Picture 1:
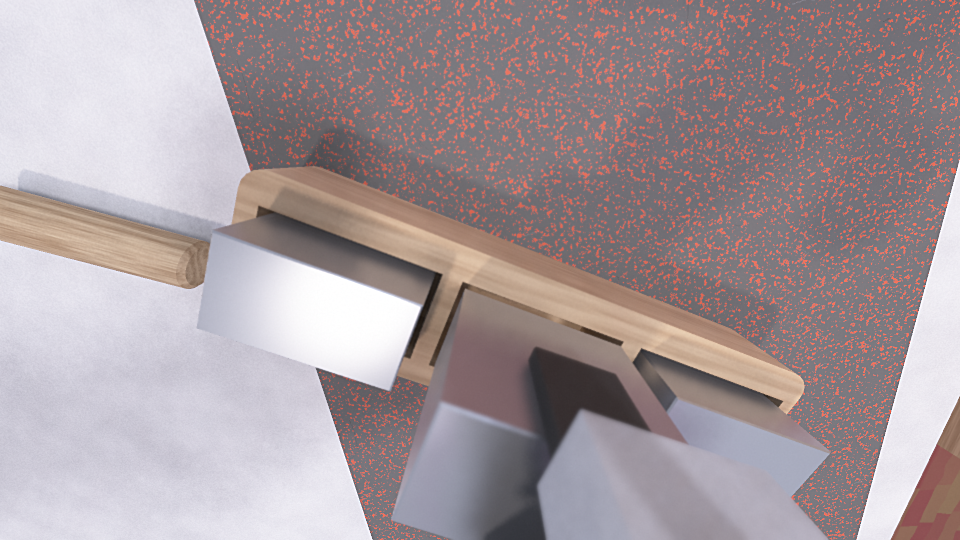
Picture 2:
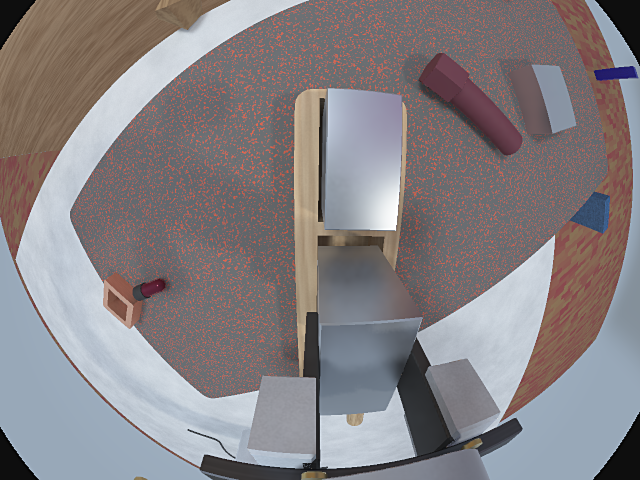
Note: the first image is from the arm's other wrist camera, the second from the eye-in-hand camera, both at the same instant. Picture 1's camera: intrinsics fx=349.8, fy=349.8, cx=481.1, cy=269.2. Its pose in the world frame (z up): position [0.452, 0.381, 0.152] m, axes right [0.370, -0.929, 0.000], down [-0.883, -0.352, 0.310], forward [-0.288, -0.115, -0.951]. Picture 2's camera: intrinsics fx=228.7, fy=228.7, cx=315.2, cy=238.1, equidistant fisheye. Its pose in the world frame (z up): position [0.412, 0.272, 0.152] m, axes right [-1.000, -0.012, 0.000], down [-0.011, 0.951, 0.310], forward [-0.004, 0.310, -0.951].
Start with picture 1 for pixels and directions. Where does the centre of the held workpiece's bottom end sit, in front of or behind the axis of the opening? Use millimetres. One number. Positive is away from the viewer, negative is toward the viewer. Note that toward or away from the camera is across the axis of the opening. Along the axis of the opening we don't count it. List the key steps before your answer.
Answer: Picture 1: leading end at (526, 354), opening at (525, 353)
Picture 2: leading end at (345, 293), opening at (348, 288)
Let g be the gap along the axis, d the offset away from picture 1's camera, and s the offset to the right in picture 1
s ≈ 0.4 mm
In picture 1 it looks 0.3 mm out along the axis: 0.53 g + 0.85 d = 0.3
In picture 2 it looks 2.5 mm out along the axis: 0.52 g - 0.27 d - 0.81 s = 2.5
Solving: g = 4.2 mm, d = -2.3 mm
Final answer: -2.3
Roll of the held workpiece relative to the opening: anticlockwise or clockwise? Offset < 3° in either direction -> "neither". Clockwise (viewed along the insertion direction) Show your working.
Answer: Across its leading end, its midline runs from (451, 327) to (599, 380)
Matched to the opening, that would run from (451, 326) to (598, 381)
So it's rolled about 1° anticlockwise
Final answer: neither
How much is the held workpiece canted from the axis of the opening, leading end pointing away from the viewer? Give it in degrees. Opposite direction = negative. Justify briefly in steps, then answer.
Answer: Leading end at (526, 354)
30 mm back along its center line: (536, 410)
If it were straight, that would be at (539, 411)
The difference has a component of 1.7 px toward the viewer
At about 2.93 px/mm, that's 1.7 / 2.93 = 0.6 mm
Its rear end leans asin(0.6 / 30) = 1° that way, so its leading end points away from the viewer
Final answer: 1
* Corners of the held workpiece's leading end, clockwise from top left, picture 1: (466, 290), (618, 346), (580, 412), (437, 361)
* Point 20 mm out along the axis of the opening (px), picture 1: (532, 386)
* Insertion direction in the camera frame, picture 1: [0.00, -0.31, 0.95]
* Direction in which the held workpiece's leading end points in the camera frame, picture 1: [0.03, -0.30, 0.95]
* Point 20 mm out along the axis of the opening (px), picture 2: (352, 307)
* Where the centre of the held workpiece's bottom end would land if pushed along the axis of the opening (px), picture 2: (344, 289)
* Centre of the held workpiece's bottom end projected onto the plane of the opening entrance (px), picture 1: (525, 348)
